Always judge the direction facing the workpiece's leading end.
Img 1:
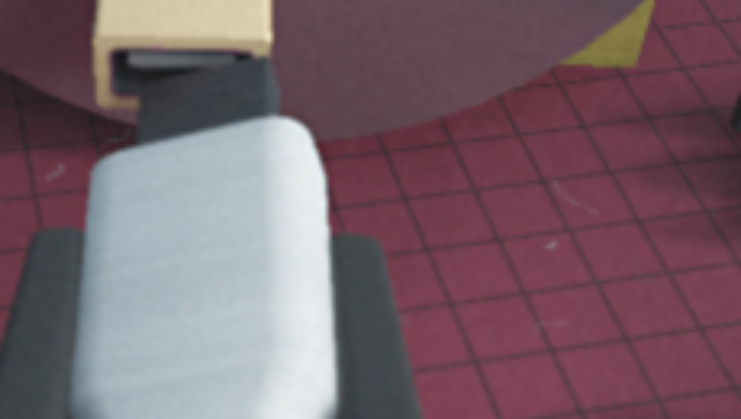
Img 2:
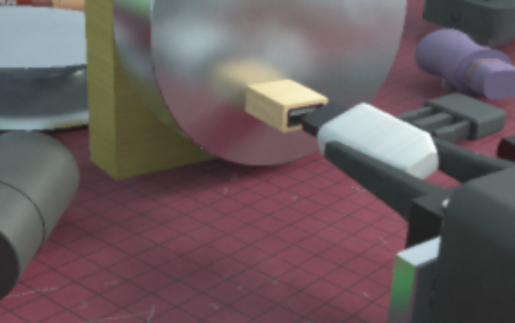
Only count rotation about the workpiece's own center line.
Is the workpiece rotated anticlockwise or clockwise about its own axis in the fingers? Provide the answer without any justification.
clockwise
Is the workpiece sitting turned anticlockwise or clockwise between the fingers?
clockwise
